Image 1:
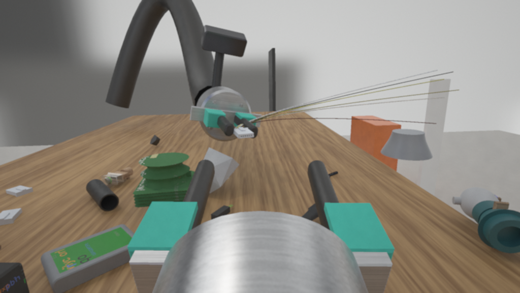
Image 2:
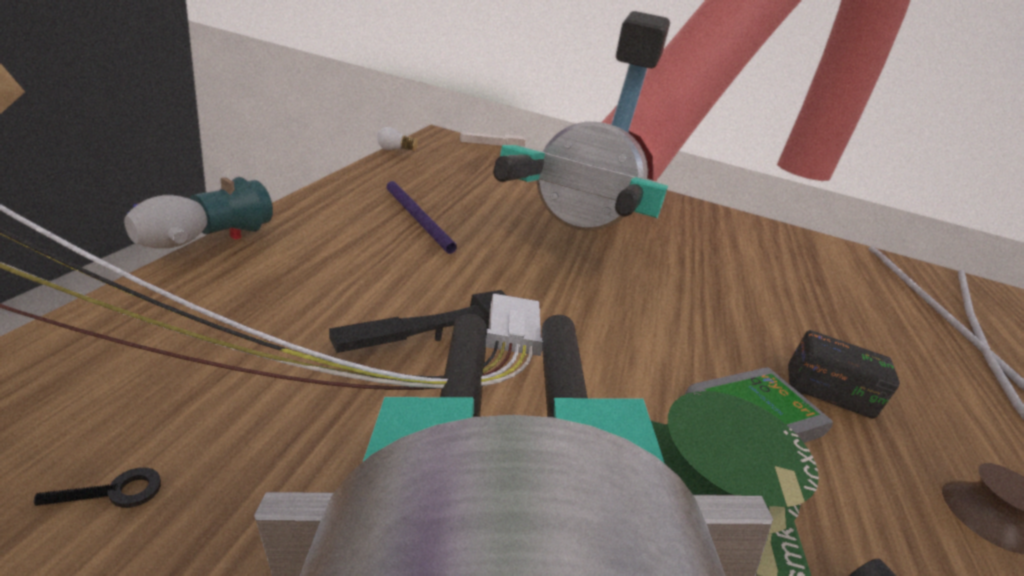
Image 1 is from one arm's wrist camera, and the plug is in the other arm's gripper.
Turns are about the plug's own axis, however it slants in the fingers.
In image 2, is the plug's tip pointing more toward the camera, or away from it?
Away
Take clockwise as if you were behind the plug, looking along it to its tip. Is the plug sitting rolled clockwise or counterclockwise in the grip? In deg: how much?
Clockwise, 11°
